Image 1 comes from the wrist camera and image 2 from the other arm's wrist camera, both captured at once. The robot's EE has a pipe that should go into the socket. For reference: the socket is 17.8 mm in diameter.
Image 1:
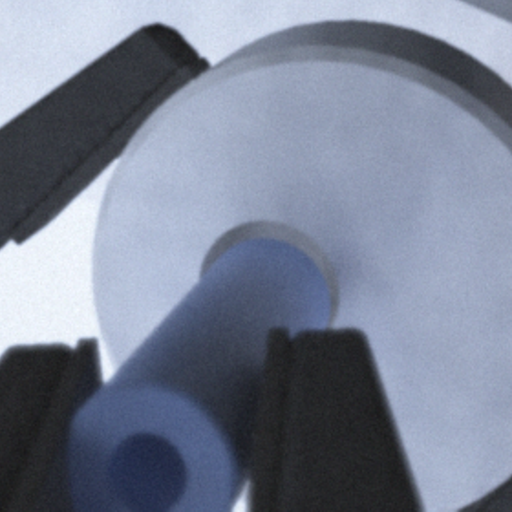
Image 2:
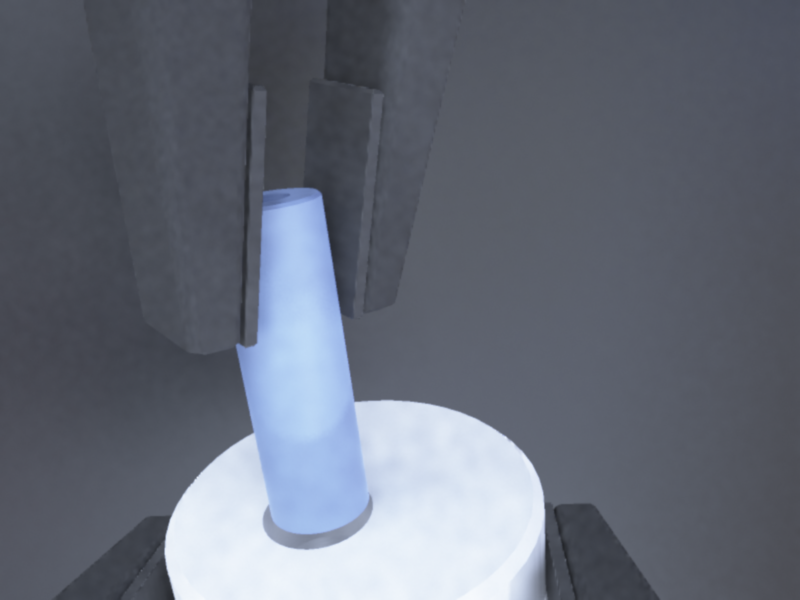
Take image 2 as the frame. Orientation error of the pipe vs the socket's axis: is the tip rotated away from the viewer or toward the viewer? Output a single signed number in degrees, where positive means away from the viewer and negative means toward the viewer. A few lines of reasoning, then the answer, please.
Tip at [320, 503]
30 mm back along its center line: [288, 327]
If it were straight, that would be at [292, 332]
The difference has a component of 6.6 px away from the viewer
At about 2.72 px/mm, that's 6.6 / 2.72 = 2.4 mm
Its tail end leans asin(2.4 / 30) = 5° that way, so its tip points toward the viewer
Answer: -5

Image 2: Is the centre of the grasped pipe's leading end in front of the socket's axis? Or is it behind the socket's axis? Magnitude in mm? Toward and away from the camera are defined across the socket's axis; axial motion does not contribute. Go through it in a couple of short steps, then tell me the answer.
Image 2: tip at [320, 503], socket at [318, 510]
Image 1: tip at [266, 301], socket at [268, 290]
Let g be the gap along the axis, d the offset away from image 2's camera, and s the offset to the right in image 2
s ≈ 0.6 mm
In image 2 it looks 1.0 mm out along the axis: 0.8 g + 0.61 d = 1.0
In image 1 it looks 1.1 mm out along the axis: 0.42 g - 0.91 d - 0.03 s = 1.1
Solving: g = 1.6 mm, d = -0.5 mm
Answer: 0.5 mm in front

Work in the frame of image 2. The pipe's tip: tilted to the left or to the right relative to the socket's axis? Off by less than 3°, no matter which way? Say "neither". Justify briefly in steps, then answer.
Tip at [320, 503]
30 mm back along its center line: [288, 327]
If it were straight, that would be at [292, 332]
The difference has a component of 3.1 px to the left
At about 7.0 px/mm, that's 3.1 / 7.0 = 0.4 mm
Its tail end leans asin(0.4 / 30) = 1° that way, so its tip points to the right
Answer: neither
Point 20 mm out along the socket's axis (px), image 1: [225, 357]
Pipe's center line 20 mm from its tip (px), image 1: [228, 357]
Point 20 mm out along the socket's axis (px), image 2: [299, 402]
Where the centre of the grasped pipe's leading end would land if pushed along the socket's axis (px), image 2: [321, 512]
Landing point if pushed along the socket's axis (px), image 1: [270, 296]

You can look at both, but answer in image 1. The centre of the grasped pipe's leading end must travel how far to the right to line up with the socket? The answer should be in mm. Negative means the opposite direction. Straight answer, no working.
-0.2
